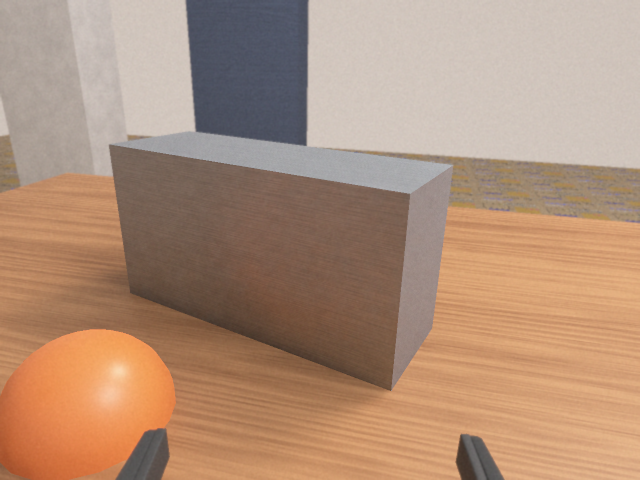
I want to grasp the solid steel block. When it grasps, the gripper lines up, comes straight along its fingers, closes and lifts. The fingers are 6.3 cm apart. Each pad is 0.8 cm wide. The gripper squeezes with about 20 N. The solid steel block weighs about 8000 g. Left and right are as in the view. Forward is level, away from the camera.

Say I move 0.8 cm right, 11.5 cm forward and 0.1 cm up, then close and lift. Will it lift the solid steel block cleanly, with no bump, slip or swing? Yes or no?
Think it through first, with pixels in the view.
Open fingertips: (263, 240) and (404, 243)
Their height above the table: 6.5 cm
Way in: a finger hits the solid steel block at (410, 247).
Answer: No

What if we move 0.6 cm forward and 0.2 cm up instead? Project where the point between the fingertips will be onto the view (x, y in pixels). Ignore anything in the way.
(313, 416)

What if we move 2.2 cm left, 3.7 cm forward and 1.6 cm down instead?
(242, 388)

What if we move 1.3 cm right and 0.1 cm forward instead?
(371, 441)

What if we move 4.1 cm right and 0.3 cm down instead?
(496, 459)
